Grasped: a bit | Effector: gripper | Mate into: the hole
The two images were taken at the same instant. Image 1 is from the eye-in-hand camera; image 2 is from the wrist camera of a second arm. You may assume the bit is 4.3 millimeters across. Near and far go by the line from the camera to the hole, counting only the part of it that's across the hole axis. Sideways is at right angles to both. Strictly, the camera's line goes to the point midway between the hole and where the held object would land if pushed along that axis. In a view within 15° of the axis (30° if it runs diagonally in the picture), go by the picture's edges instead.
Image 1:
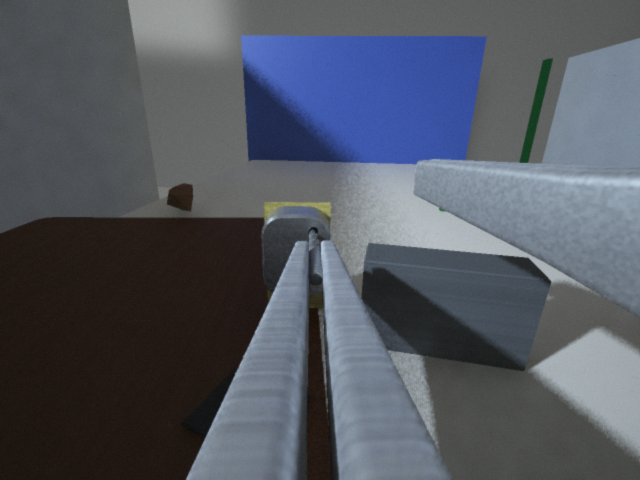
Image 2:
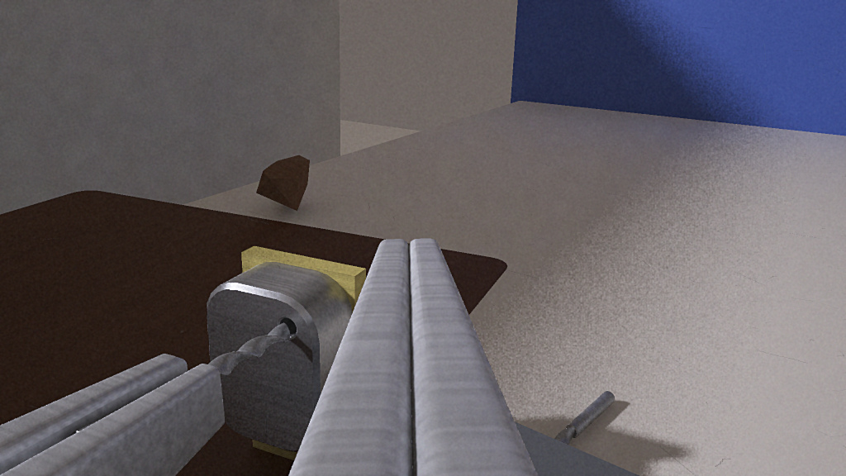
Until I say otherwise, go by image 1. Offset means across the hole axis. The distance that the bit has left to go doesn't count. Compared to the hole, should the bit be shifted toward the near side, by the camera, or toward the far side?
Toward the near side, 0.7 mm.

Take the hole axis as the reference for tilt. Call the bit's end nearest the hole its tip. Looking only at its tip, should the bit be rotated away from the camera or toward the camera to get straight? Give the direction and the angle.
Toward the camera, 6°

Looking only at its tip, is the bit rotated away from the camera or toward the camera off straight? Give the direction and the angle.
Away from the camera, 6°
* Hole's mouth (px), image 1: (313, 232)
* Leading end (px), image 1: (313, 233)
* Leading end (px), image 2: (286, 331)
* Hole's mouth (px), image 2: (286, 328)
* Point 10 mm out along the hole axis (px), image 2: (261, 346)
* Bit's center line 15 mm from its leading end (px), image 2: (246, 353)
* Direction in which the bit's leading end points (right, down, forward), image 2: [0.40, -0.19, 0.90]
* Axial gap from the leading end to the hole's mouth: 0.4 mm
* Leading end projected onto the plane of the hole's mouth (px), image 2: (287, 330)
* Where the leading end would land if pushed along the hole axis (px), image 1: (313, 233)
